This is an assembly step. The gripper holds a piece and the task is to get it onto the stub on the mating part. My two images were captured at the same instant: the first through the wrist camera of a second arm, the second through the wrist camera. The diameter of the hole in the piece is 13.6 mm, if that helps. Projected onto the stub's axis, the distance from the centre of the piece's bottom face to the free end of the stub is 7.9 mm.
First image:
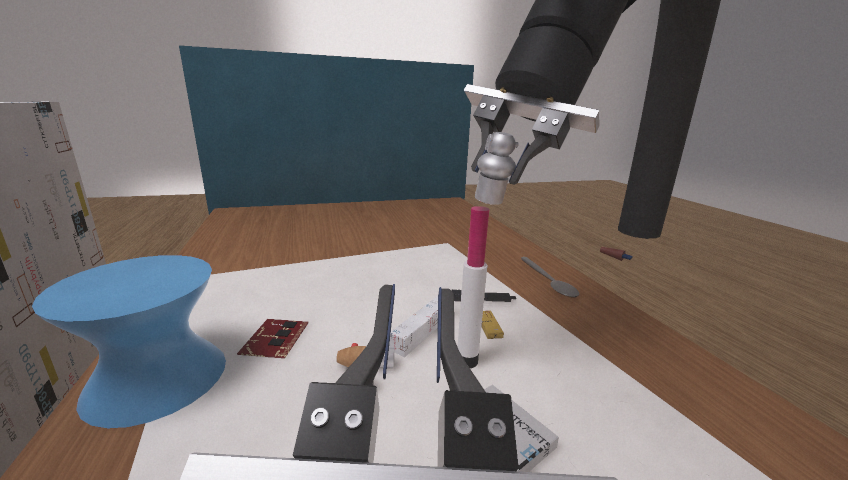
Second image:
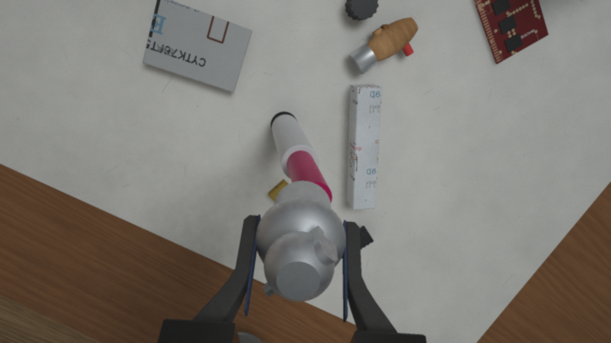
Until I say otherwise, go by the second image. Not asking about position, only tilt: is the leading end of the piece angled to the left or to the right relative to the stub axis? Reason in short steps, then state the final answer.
Leading end at [302, 207]
30 mm back along its center line: [300, 248]
If it were straight, that would be at [316, 249]
The difference has a component of 14.6 px to the left
At about 3.51 px/mm, that's 14.6 / 3.51 = 4.2 mm
Its tail end leans asin(4.2 / 30) = 8° that way, so its leading end points to the right
So: right
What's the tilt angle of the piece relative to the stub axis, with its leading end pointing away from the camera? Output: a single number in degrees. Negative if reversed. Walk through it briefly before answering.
Leading end at [302, 207]
30 mm back along its center line: [300, 248]
If it were straight, that would be at [316, 249]
The difference has a component of 6.3 px nearer to the camera
At about 3.07 px/mm, that's 6.3 / 3.07 = 2.1 mm
Its tail end leans asin(2.1 / 30) = 4° that way, so its leading end points further from the camera
So: 4
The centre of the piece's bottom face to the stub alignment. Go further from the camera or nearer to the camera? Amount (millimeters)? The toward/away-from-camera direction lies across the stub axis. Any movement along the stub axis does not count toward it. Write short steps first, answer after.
The second image: leading end at [302, 207], stub at [315, 198]
The first image: leading end at [488, 199], stub at [480, 208]
Let g be the gap along the axis, d the offset away from the second image's camera, and s the offset to the right in the second image
s ≈ -5.4 mm
In the second image it looks 1.2 mm out along the axis: 0.41 g + 0.91 d + 0.04 s = 1.2
In the first image it looks 7.0 mm out along the axis: 0.97 g + 0.26 d + 0.02 s = 7.0
Solving: g = 7.9 mm, d = -2.0 mm
So: 2.0 mm further
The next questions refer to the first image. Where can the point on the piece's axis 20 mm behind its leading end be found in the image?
[494, 172]
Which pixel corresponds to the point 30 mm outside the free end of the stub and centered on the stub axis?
[483, 167]
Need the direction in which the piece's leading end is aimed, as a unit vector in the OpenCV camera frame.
[-0.15, 0.89, 0.44]
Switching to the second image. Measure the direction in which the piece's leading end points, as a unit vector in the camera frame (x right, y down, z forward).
[0.01, -0.29, 0.96]
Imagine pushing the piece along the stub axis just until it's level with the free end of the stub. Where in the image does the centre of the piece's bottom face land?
[299, 198]
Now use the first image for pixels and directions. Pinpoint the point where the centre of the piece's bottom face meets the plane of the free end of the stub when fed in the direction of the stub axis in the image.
[487, 210]
